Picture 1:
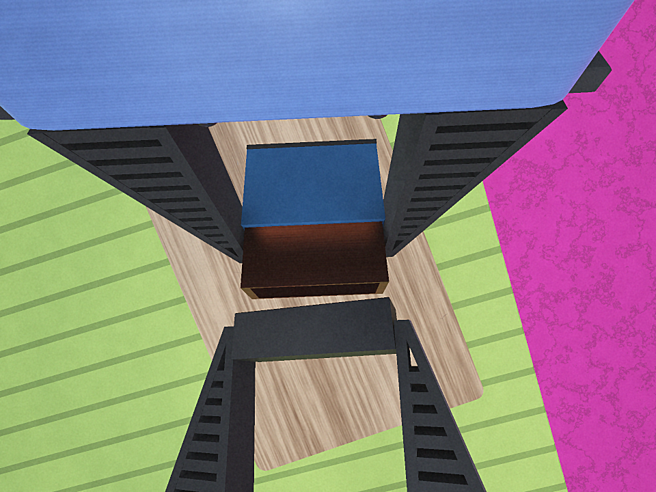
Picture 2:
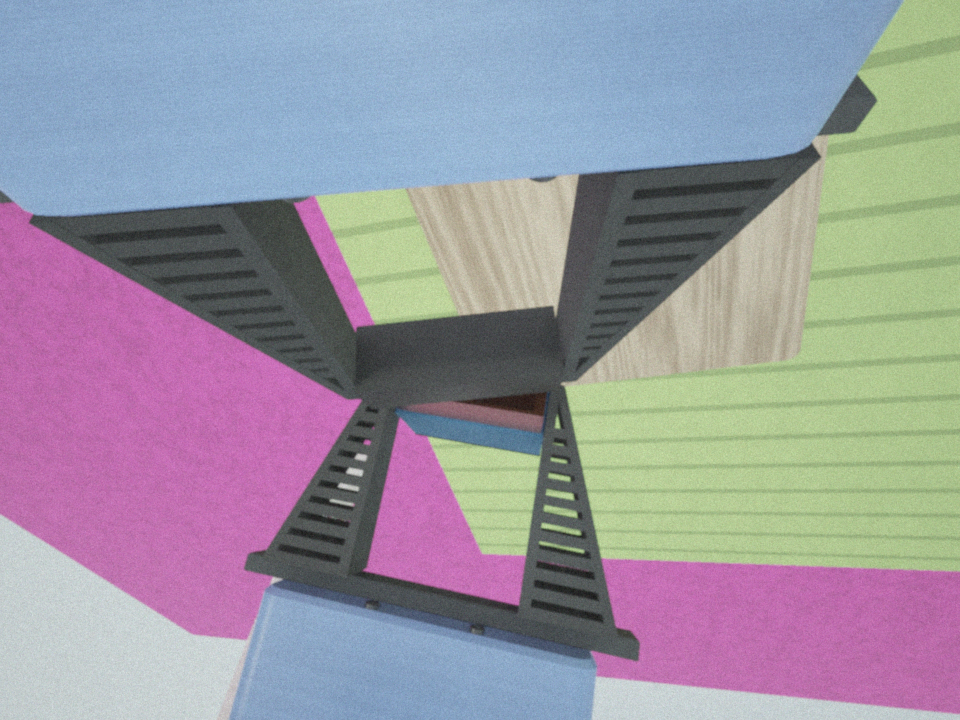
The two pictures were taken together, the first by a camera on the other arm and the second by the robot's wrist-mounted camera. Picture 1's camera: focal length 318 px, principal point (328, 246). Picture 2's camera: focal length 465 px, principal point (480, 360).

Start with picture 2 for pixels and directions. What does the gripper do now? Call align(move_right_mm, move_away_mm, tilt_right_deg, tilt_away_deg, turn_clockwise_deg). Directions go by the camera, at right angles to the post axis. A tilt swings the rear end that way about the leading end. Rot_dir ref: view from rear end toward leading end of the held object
align(-0.2, -0.3, 0, 0, 15)
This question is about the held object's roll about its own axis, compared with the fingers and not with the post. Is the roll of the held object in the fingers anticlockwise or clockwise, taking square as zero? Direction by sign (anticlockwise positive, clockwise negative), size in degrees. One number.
0
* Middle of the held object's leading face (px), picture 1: (316, 310)
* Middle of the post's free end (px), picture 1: (316, 291)
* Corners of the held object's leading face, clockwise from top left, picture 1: (234, 312), (389, 296), (395, 308), (260, 321)
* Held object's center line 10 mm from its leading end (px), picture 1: (317, 337)
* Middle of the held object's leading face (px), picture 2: (462, 368)
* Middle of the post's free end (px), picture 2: (465, 377)
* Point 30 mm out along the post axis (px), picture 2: (453, 342)
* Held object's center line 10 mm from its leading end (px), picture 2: (458, 357)
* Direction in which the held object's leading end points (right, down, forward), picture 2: [0.08, 0.36, 0.93]
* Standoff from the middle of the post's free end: 7.7 mm
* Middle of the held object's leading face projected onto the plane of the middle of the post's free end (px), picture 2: (465, 376)
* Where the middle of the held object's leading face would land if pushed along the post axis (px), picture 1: (316, 291)
